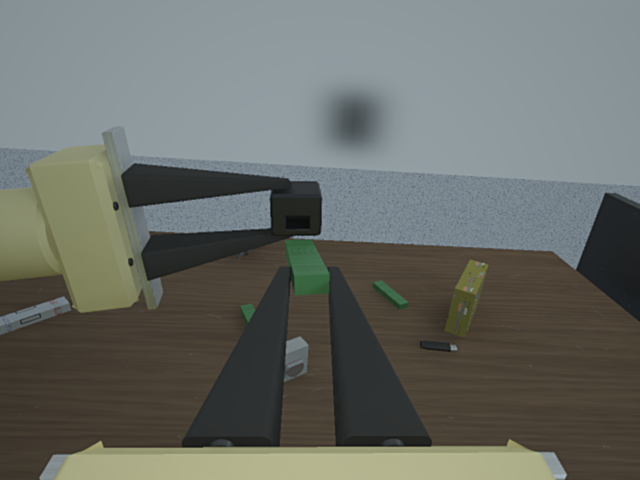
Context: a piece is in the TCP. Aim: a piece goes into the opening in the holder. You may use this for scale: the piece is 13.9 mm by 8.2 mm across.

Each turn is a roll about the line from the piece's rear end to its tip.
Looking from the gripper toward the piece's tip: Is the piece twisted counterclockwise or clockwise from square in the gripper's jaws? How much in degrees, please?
counterclockwise, 1 degree
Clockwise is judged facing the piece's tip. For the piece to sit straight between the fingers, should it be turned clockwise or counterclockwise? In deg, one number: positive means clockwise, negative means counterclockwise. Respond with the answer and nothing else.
-1
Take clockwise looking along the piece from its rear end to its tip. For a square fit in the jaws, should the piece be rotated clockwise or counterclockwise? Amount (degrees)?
clockwise, 1 degree
